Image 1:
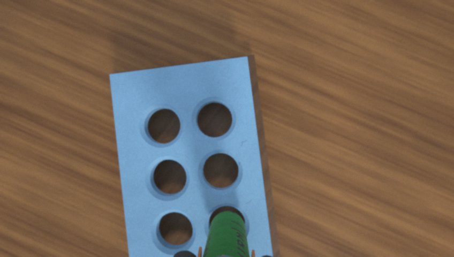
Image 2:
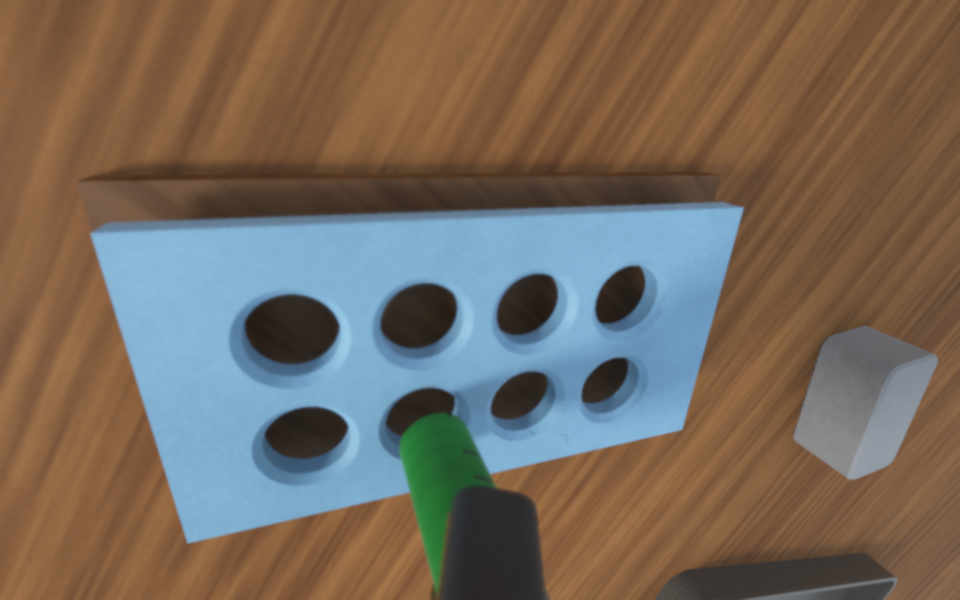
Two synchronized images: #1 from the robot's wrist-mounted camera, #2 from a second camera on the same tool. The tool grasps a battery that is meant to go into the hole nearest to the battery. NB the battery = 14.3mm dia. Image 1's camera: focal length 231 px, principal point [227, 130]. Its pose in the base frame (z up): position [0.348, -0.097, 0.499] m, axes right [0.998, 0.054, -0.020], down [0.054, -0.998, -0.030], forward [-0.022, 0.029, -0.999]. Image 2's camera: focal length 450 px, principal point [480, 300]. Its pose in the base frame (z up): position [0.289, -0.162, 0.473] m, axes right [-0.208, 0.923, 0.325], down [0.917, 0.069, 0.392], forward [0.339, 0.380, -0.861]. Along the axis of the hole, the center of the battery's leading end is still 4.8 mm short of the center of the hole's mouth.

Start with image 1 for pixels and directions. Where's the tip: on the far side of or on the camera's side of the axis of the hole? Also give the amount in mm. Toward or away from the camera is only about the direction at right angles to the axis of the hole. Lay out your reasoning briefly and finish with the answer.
Image 1: tip at [227, 228], hole at [226, 226]
Image 2: tip at [434, 441], hole at [425, 424]
Let g be the gap along the axis, d the offset away from image 1's camera, and s the offset to the right in image 1
s ≈ 0.4 mm
In image 1 it looks 1.0 mm out along the axis: 0.35 g + 0.94 d - 0.01 s = 1.0
In image 2 it looks 3.7 mm out along the axis: 0.65 g - 0.32 d + 0.69 s = 3.7
Solving: g = 4.9 mm, d = -0.8 mm
Answer: 0.8 mm to the camera's side
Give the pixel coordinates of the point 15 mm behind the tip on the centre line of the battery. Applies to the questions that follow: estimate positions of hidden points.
[227, 245]
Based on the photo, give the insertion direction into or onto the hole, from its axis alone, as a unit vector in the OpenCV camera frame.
[0.02, 0.03, 1.00]
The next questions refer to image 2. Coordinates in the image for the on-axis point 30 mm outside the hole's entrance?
[469, 549]
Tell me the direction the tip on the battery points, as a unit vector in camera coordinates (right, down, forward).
[-0.33, -0.39, 0.86]
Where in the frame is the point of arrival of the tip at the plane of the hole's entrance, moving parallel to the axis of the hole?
[428, 426]
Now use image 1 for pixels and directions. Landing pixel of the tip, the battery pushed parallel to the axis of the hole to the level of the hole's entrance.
[227, 224]
